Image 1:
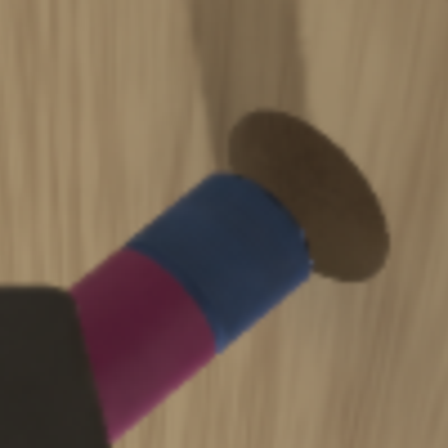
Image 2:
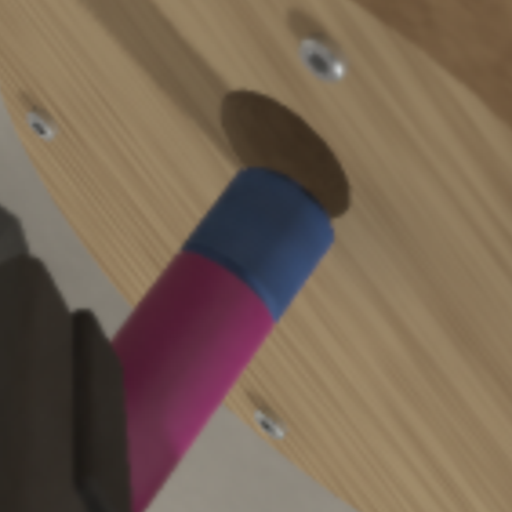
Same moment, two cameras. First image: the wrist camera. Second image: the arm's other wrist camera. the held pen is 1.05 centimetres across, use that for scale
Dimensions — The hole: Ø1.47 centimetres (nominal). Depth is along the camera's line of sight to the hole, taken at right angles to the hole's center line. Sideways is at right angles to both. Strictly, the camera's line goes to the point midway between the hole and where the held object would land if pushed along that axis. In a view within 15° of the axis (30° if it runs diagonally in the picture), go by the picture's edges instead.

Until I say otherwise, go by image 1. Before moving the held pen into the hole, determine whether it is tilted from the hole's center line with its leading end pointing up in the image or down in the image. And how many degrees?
up, 3°

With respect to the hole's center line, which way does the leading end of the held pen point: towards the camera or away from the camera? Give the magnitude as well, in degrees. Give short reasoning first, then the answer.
If it were straight, the held pen would be seen about 58° from end-on
It's seen about 65° from end-on
Its tail end leans 65 - 58 = 7° away from the camera, so its leading end points towards the camera
Final answer: towards, 7°

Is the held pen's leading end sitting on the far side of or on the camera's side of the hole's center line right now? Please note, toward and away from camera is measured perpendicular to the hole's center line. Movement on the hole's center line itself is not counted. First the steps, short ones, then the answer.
Image 1: leading end at (264, 220), hole at (305, 196)
Image 2: leading end at (290, 199), hole at (283, 155)
Let g be the gap along the axis, d the offset away from image 1's camera, and s the offset downward in image 1
s ≈ -0.3 mm
In image 1 it looks 3.4 mm out along the axis: 0.83 g + 0.55 d = 3.4
In image 2 it looks 3.2 mm across the axis (right is positive): 0.67 d + 0.74 s = 3.2
Solving: g = 0.7 mm, d = 5.1 mm
Final answer: far side
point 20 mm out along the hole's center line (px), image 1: (107, 340)
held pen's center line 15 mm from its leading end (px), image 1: (121, 339)
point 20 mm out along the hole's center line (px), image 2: (132, 309)
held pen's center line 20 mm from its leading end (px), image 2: (161, 376)
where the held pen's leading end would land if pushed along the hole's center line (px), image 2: (294, 194)
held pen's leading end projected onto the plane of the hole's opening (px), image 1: (271, 216)
